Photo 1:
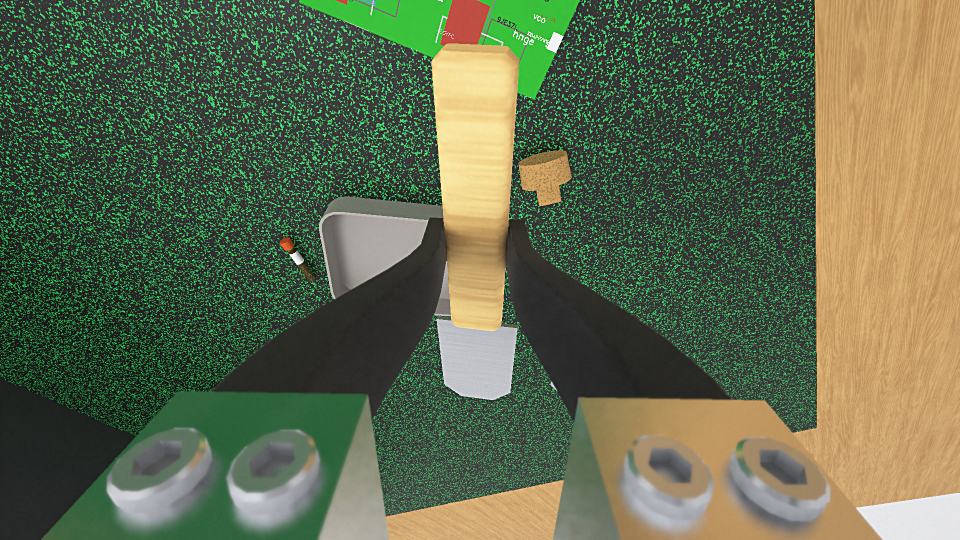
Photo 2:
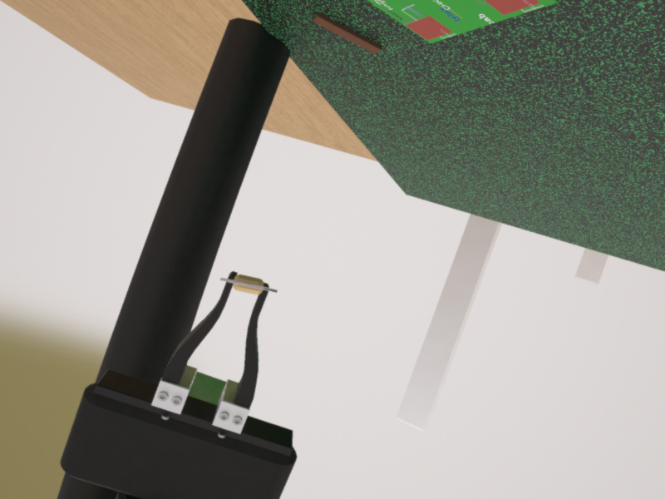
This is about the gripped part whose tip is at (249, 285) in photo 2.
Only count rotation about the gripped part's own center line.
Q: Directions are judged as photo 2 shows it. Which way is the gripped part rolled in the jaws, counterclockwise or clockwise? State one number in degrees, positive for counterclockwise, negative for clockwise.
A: 8
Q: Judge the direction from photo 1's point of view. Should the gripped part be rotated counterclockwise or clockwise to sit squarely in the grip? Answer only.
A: counterclockwise
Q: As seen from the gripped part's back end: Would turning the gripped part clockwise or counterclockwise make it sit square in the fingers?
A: counterclockwise
